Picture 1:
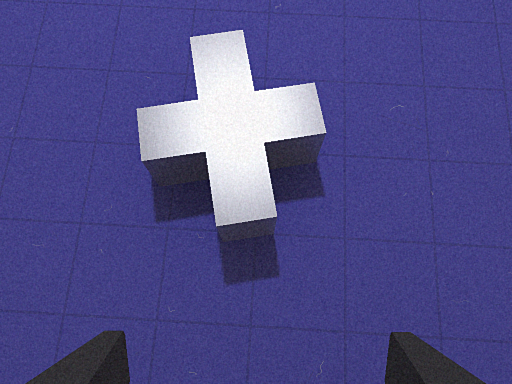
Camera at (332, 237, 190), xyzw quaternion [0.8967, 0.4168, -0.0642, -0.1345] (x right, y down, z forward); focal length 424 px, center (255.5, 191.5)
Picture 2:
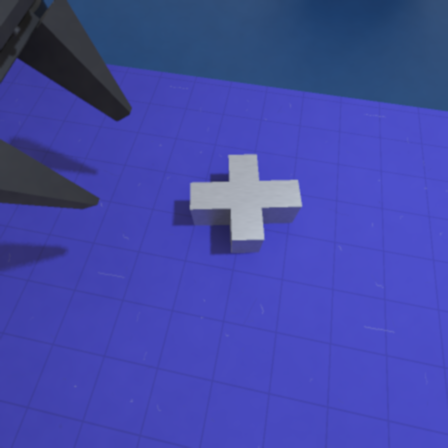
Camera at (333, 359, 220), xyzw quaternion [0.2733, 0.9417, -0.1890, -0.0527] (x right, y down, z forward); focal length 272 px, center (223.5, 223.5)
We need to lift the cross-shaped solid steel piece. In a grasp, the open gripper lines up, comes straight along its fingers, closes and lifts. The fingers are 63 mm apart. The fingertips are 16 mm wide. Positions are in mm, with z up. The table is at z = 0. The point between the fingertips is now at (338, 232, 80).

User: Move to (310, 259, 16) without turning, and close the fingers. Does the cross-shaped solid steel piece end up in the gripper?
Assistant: No

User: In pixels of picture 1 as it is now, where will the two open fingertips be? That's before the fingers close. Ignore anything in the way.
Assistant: (185, 245) and (338, 245)

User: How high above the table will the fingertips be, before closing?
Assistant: 16 mm

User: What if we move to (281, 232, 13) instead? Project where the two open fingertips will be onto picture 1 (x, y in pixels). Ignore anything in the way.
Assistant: (97, 235) and (245, 236)
